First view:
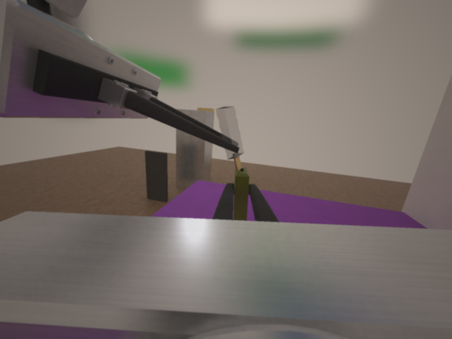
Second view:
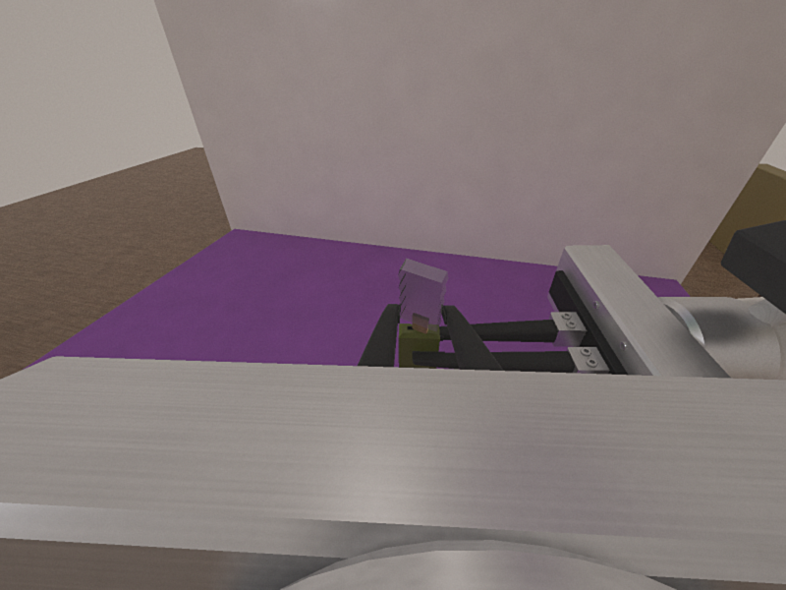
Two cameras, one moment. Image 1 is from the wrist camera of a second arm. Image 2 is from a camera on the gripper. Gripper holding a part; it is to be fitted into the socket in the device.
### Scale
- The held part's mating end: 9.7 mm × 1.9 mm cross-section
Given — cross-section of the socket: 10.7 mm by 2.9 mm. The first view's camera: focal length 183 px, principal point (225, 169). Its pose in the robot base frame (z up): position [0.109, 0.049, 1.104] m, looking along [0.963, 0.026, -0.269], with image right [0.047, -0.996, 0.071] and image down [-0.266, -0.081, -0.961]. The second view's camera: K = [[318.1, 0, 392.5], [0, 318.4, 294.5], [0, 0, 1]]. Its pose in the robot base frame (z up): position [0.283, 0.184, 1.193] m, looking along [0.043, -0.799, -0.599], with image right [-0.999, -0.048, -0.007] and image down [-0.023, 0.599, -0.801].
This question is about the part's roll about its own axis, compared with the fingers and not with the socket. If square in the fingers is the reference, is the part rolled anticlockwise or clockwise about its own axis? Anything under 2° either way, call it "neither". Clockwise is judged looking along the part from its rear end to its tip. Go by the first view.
Clockwise
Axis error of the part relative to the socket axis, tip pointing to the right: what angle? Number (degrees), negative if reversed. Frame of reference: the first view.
14
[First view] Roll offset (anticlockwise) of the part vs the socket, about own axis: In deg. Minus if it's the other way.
-23
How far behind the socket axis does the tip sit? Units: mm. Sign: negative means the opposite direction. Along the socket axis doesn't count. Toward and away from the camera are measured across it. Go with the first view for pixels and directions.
-2.3
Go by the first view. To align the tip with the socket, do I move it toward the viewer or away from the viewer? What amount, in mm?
2.3 mm away
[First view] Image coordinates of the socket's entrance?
(241, 169)
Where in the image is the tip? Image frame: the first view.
(239, 169)
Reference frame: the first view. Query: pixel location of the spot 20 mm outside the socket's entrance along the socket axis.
(242, 148)
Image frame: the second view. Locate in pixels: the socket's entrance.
(416, 328)
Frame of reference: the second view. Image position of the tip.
(419, 330)
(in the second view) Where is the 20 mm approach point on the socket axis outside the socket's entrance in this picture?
(417, 303)
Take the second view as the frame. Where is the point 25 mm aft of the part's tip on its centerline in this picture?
(421, 307)
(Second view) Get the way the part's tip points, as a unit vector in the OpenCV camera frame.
[0.04, 0.59, 0.81]
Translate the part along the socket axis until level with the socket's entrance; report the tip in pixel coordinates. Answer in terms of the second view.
(419, 331)
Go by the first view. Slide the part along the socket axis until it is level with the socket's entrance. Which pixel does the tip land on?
(239, 170)
